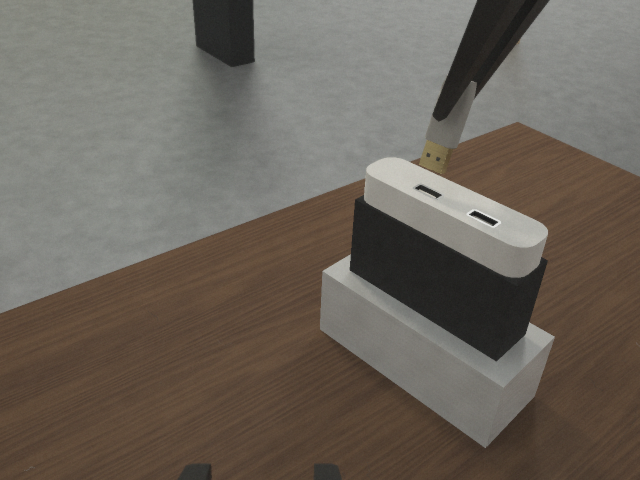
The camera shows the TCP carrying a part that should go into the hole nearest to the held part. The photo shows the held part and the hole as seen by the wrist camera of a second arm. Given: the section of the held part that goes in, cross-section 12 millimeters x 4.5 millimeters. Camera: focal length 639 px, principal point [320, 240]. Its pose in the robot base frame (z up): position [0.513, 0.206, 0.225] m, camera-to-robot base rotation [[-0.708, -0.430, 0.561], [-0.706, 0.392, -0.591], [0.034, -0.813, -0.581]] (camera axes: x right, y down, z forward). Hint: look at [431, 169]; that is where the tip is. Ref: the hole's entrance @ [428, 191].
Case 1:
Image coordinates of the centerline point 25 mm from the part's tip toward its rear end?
[449, 115]

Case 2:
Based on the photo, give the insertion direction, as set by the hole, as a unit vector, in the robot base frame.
[0.00, 0.00, -1.00]

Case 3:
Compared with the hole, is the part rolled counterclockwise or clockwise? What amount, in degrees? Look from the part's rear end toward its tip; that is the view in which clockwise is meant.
0°

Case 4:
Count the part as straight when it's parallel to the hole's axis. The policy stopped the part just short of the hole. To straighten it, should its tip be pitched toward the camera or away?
Its tip should be pitched away from the camera.

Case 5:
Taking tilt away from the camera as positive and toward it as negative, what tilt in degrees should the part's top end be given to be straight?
-17°

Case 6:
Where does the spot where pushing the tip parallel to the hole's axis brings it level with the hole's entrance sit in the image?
[428, 191]

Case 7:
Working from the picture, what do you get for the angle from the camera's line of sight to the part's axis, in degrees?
79°

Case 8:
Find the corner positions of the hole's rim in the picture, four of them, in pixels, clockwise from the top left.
[414, 188], [420, 184], [442, 195], [436, 198]

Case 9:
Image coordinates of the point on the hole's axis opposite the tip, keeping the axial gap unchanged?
[431, 169]

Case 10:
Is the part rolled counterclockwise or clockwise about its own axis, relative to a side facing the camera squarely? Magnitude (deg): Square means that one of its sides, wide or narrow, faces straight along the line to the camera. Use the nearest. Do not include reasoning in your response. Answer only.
Clockwise, 29°

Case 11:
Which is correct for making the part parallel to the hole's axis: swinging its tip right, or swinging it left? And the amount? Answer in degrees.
Right, 10°

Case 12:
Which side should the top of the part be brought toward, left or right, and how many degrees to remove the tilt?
Left, 10°

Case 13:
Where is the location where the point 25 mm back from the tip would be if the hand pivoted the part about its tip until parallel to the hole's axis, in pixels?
[439, 117]

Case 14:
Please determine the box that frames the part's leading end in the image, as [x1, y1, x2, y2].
[418, 164, 445, 174]

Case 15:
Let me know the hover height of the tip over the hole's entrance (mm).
11.7 mm

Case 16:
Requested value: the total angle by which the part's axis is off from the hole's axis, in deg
19°
